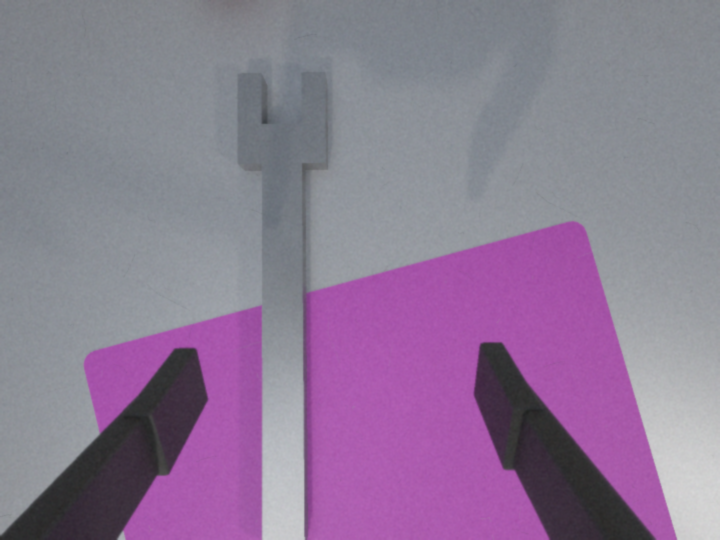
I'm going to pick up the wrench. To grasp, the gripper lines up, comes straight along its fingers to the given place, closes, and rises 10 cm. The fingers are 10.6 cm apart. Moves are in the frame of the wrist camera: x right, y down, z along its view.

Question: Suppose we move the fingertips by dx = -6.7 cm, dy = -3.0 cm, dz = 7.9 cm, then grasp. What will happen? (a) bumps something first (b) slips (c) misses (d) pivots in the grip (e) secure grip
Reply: e

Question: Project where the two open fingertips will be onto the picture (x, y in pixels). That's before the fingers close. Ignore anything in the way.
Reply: [146, 287] and [322, 284]

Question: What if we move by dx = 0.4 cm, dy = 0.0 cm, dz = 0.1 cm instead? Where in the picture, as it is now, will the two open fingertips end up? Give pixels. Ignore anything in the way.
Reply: [215, 374] and [486, 369]

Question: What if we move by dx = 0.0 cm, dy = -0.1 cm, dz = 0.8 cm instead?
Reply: [211, 367] and [470, 363]
